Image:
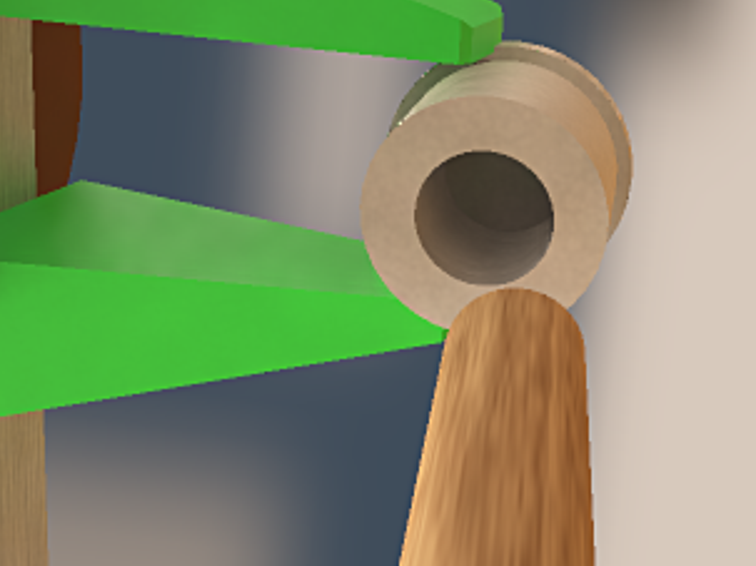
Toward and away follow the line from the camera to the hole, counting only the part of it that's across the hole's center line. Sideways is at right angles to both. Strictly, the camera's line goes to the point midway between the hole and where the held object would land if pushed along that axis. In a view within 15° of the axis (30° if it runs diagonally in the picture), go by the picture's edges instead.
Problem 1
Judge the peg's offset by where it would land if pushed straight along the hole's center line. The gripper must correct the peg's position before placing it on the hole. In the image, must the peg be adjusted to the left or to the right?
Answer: To the left
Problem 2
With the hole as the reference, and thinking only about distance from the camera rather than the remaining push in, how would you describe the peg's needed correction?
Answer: Closer to the camera
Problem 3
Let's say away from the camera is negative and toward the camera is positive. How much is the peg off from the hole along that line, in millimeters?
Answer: -6.9 mm
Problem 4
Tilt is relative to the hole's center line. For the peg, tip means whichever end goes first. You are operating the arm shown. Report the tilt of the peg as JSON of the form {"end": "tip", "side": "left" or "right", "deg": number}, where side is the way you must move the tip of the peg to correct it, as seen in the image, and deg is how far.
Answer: {"end": "tip", "side": "right", "deg": 4}
